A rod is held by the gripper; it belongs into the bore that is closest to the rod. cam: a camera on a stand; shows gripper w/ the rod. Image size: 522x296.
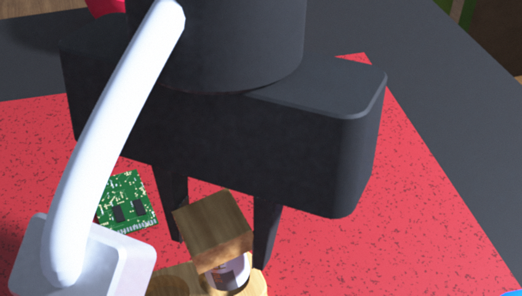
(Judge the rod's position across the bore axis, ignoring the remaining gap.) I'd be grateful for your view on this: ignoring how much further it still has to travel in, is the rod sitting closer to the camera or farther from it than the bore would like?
closer
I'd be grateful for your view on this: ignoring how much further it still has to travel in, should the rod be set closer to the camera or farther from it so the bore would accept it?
farther
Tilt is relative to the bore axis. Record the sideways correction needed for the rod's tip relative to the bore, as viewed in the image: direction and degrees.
Left, 7.8°
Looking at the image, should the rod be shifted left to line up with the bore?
Yes
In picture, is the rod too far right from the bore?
Yes
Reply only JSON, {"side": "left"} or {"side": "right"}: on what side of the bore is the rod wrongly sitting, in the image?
{"side": "right"}
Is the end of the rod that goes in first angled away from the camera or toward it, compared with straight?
away
